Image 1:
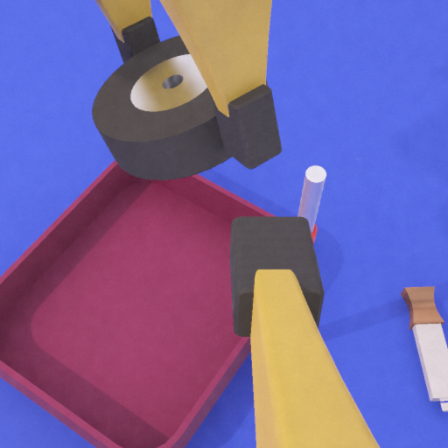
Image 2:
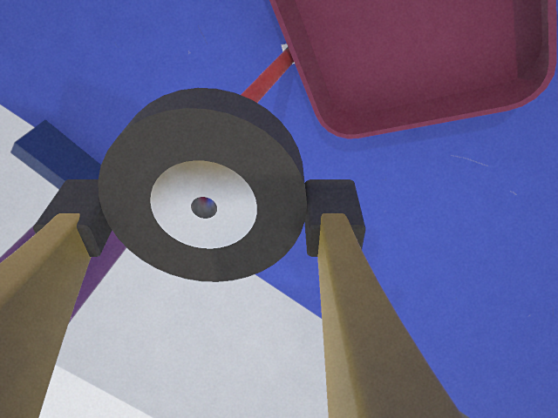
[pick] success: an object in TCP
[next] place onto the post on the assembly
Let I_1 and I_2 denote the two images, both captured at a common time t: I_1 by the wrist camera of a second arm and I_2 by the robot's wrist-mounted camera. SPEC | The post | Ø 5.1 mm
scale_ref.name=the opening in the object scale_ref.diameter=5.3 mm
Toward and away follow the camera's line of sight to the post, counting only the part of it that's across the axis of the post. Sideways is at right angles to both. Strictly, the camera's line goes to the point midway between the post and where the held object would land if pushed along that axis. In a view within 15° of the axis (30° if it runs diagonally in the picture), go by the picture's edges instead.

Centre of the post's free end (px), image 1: [315, 174]
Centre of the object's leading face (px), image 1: [190, 123]
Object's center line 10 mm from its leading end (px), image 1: [176, 89]
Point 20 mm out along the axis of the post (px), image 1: [327, 120]
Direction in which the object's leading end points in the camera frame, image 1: [0.32, 0.62, 0.72]
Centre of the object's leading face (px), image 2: [212, 177]
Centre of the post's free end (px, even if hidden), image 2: [153, 200]
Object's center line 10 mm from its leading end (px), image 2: [205, 201]
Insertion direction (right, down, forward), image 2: [0.34, -0.62, 0.71]
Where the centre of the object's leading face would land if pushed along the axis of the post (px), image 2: [227, 159]
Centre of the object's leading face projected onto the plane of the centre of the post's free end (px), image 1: [192, 142]

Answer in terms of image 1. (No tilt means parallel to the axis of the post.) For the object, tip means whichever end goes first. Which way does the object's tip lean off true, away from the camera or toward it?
Toward

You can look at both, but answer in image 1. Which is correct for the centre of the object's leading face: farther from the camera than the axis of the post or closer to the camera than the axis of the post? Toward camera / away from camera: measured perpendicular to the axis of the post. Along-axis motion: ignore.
Farther

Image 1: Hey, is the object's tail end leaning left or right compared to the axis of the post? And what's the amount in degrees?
Left, 17°

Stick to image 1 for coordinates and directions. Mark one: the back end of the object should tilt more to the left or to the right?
right
